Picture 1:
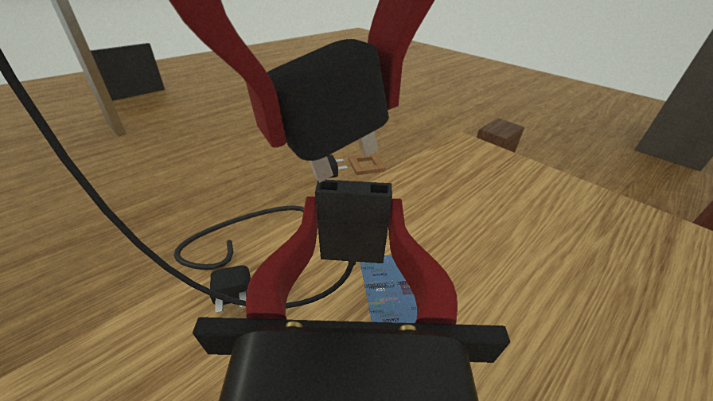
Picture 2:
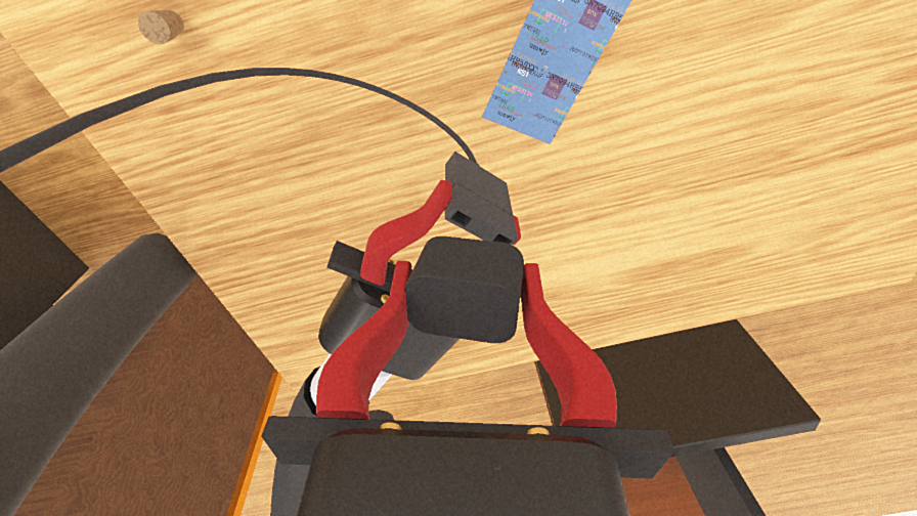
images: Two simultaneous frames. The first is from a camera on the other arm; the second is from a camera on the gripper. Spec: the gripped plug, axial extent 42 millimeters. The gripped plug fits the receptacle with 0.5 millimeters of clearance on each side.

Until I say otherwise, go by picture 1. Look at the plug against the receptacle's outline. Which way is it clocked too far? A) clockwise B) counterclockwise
B
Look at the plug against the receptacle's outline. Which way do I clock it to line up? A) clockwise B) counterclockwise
A
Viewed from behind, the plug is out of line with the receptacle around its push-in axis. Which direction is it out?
Counterclockwise
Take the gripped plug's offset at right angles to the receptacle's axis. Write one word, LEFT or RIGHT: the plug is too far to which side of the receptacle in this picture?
LEFT
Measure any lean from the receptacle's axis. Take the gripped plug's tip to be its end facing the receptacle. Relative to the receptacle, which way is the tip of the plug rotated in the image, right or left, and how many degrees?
Right, 14.1 degrees
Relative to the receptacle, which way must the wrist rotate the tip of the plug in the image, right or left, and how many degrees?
Left, 14.1 degrees
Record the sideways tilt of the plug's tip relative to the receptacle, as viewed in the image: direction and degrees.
Right, 14.1°
